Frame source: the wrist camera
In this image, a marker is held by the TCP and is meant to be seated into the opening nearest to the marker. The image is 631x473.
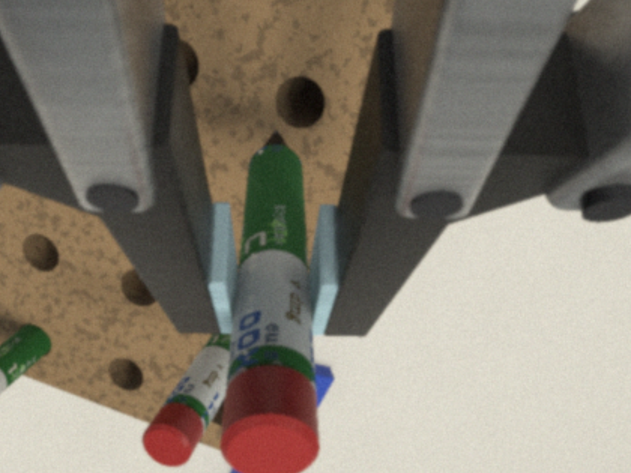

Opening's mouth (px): (300, 102)
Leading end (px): (276, 132)
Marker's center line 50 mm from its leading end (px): (274, 228)
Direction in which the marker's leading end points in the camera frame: [0.01, -0.58, 0.81]
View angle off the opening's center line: 15°

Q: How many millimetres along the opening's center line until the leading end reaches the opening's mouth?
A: Hard to tell from nearly end-on: roughly 0 to 18 mm. A look from the side would settle it.
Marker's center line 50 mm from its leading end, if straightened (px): (213, 182)
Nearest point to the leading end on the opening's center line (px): (291, 109)
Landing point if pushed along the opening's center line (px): (285, 124)

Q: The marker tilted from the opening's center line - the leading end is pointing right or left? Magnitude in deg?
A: Left, 14°

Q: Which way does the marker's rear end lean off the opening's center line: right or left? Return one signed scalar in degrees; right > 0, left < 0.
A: 14

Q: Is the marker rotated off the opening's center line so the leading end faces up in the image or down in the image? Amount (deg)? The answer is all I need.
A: Up, 11°

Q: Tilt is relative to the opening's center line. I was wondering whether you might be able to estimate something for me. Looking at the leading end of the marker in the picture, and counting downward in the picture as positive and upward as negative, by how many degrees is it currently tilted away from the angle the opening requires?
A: -11°

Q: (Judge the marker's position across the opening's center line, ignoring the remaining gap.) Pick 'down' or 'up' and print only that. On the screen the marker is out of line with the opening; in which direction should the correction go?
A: up
